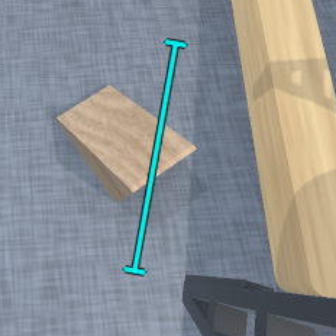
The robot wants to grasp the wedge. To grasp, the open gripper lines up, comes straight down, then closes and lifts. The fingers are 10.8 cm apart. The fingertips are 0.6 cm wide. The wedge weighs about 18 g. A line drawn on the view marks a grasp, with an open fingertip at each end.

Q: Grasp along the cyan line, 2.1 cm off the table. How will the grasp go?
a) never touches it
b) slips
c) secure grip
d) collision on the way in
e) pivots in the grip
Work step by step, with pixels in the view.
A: Open fingertips: (134, 270) and (175, 43)
Way in: clear.
The fingers overlap it by 1.0 cm from their tips.
They meet a corner or a slope.
That's too steep for friction to hold.
Answer: b
